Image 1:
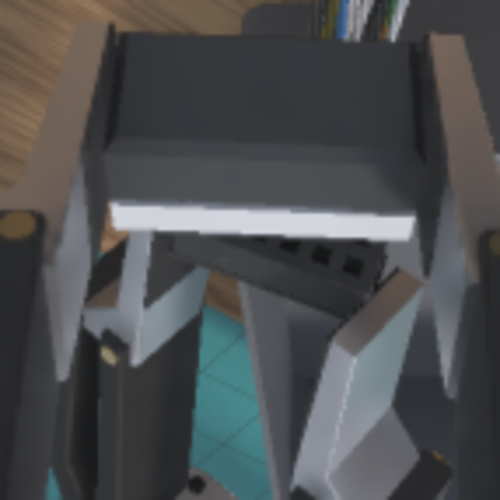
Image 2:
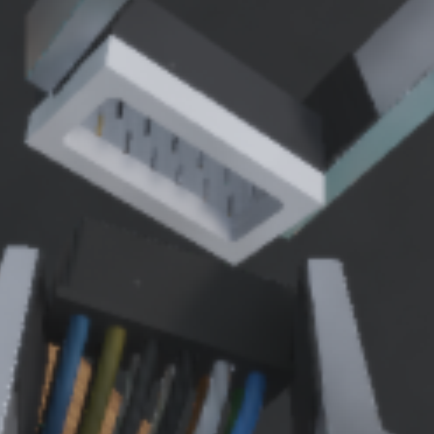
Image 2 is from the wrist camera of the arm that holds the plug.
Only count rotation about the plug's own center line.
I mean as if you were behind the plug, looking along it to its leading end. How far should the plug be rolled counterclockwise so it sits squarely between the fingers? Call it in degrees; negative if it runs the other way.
19

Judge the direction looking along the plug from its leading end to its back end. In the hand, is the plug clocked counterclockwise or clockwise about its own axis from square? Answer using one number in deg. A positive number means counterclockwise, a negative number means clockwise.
19

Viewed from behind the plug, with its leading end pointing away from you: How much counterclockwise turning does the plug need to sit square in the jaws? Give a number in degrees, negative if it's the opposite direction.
19
